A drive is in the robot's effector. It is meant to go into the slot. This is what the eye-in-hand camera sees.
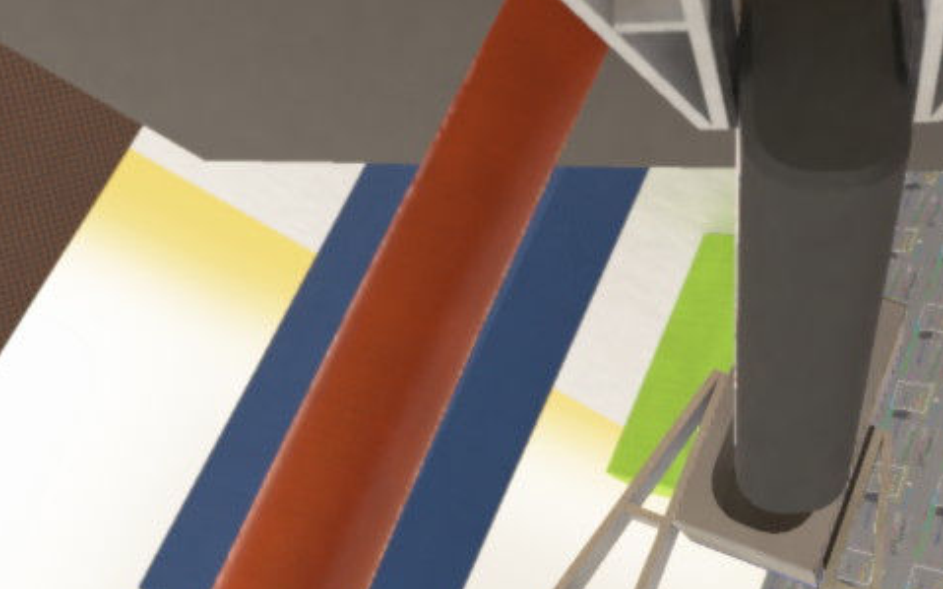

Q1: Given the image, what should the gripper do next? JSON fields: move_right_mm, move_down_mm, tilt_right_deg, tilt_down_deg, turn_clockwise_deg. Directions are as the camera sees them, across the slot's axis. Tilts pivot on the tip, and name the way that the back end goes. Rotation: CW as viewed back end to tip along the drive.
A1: {"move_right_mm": 0.0, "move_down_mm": -0.4, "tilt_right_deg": -4, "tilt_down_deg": 13, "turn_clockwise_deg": 22}
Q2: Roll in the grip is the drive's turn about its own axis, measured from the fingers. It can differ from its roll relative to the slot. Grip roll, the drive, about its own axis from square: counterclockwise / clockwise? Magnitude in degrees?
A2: counterclockwise, 0.5°
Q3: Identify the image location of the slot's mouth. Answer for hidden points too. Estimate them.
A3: [793, 409]
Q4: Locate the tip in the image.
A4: [790, 392]
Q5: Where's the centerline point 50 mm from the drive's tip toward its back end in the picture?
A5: [805, 212]
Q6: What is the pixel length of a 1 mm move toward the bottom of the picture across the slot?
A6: 6.4
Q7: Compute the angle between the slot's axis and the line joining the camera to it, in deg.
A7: 11.1°
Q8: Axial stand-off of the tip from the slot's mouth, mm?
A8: Can't tell exactly from nearly end-on: probably 0 to 22 mm. A side view would help.
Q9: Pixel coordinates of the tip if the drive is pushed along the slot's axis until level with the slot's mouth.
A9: [793, 412]
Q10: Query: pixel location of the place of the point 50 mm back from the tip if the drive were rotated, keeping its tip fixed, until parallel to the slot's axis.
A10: [774, 303]
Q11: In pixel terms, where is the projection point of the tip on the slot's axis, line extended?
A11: [789, 390]
